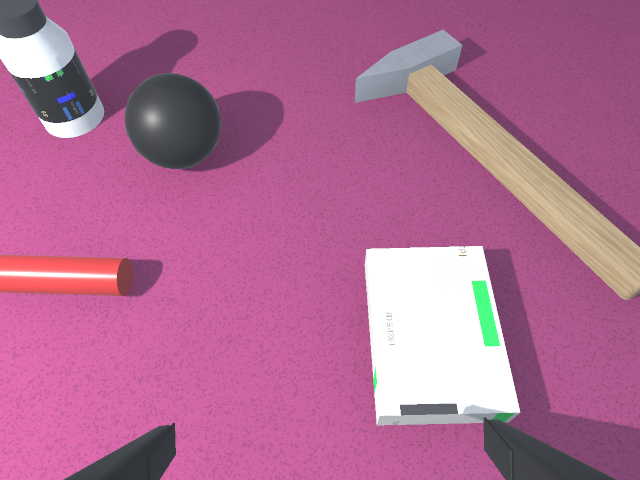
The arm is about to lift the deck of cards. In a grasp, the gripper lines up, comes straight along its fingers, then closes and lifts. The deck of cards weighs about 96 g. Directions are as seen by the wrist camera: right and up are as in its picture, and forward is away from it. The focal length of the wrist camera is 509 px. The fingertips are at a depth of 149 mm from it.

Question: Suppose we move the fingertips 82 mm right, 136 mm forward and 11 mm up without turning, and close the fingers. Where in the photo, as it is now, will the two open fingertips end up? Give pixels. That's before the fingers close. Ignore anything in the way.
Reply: [390, 324] and [552, 321]

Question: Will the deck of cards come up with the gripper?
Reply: No.

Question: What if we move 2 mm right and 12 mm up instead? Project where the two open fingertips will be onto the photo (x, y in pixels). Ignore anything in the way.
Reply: [183, 398] and [491, 392]

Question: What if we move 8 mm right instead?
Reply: [202, 438] and [510, 433]

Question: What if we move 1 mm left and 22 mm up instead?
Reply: [171, 364] and [479, 358]

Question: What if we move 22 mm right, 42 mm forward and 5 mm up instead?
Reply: [266, 381] and [506, 376]

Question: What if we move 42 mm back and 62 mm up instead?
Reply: [119, 223] and [547, 213]

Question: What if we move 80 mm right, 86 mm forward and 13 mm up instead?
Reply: [401, 337] and [597, 334]

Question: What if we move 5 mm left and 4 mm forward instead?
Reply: [163, 434] and [463, 428]

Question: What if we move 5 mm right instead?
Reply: [193, 438] and [501, 433]
